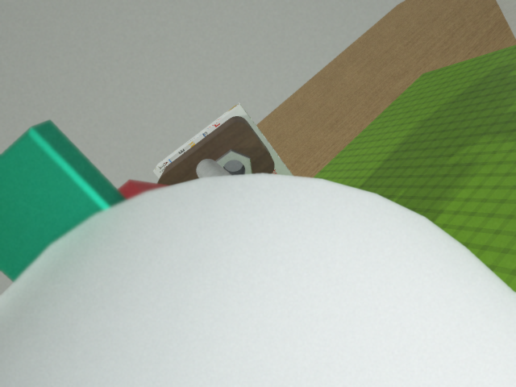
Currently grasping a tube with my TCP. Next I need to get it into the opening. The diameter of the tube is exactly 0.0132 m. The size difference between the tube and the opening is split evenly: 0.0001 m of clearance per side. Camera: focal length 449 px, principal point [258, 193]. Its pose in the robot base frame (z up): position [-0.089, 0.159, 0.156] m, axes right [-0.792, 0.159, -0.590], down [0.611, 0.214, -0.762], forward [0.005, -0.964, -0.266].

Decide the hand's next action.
Swing the tube's tail end 8° to the left and 6° toward the bottom of the picture, pivoting on its tip. Move the tube 14.9 mm to the right and 2.9 mm toward the bottom of the picture. Then push it straight in.
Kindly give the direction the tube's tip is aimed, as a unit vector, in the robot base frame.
[0.07, -1.00, 0.00]
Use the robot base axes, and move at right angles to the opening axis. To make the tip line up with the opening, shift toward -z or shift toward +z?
-z
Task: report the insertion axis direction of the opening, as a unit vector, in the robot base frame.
[-0.11, -0.99, 0.00]
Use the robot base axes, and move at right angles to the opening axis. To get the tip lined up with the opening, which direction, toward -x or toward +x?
-x
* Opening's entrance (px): [234, 170]
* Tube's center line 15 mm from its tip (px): [211, 173]
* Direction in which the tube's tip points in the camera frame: [-0.21, -0.17, 0.96]
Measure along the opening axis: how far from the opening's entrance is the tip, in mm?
Hard to tell when looking along the axis: roughly 0 to 21 mm. A look from the side would settle it.
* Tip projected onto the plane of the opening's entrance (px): [208, 166]
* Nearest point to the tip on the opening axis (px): [234, 174]
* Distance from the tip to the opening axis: 15.2 mm
